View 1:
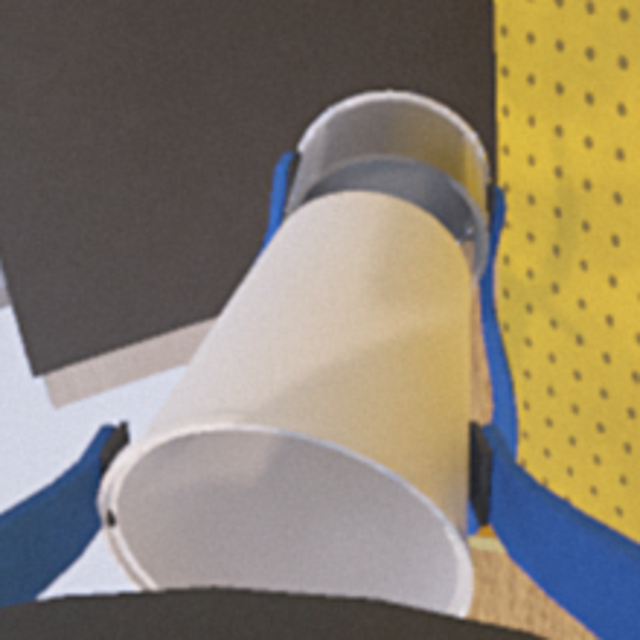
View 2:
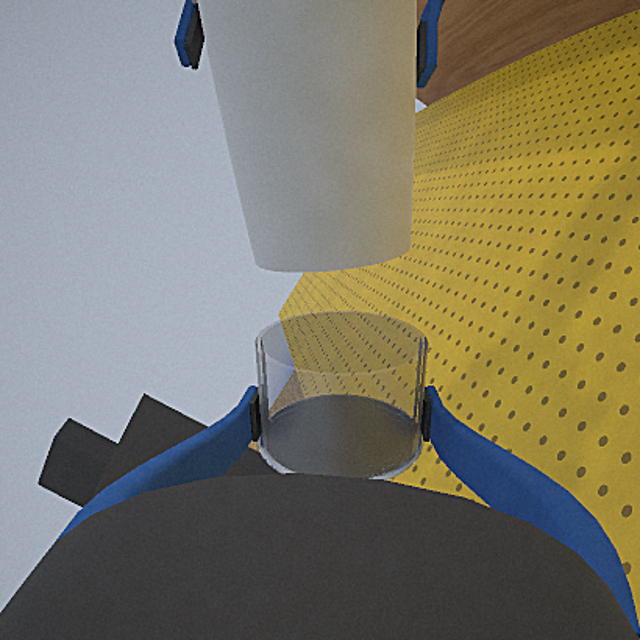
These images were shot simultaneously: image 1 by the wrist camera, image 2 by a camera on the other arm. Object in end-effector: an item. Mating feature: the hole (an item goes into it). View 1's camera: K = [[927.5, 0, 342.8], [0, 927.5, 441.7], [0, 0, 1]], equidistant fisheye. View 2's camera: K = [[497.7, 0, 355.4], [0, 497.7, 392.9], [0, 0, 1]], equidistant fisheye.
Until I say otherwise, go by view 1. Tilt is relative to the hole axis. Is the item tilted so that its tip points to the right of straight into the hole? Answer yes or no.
yes
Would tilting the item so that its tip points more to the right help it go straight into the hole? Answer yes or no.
no
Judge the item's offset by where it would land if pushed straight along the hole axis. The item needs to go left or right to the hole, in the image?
Right
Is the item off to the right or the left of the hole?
It's off to the left.
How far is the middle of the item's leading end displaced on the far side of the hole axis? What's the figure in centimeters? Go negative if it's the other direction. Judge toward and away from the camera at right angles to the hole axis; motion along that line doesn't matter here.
-0.59
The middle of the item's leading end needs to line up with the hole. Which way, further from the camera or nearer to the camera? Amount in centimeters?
Further, 0.59 cm
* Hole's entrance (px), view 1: (384, 246)
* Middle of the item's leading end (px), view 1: (368, 281)
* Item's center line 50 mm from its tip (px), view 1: (317, 443)
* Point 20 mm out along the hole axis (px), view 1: (379, 293)
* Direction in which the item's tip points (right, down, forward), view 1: [0.20, -0.69, 0.69]
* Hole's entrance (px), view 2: (341, 338)
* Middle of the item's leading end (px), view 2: (332, 250)
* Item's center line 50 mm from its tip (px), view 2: (315, 73)
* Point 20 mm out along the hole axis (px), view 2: (342, 270)
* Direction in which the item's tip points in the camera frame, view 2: [0.08, 0.87, 0.49]
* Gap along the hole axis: 2.44 cm
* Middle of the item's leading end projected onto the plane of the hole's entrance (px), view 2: (332, 330)
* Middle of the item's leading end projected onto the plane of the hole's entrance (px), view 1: (375, 224)
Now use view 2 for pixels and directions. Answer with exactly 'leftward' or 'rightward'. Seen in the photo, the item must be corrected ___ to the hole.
rightward
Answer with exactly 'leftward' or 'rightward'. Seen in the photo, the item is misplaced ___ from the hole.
leftward
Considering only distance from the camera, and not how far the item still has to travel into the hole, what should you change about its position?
Move it closer to the camera
